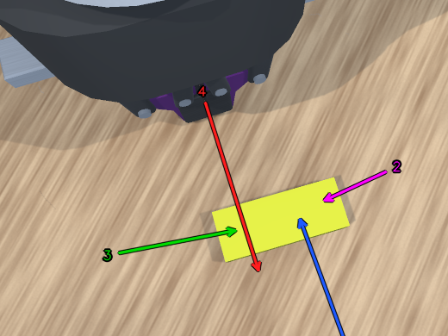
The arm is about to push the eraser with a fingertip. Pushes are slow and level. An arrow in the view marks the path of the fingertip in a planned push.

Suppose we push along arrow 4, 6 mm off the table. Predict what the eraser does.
It slides, and turns counterclockwise by about 55° (seen from above).
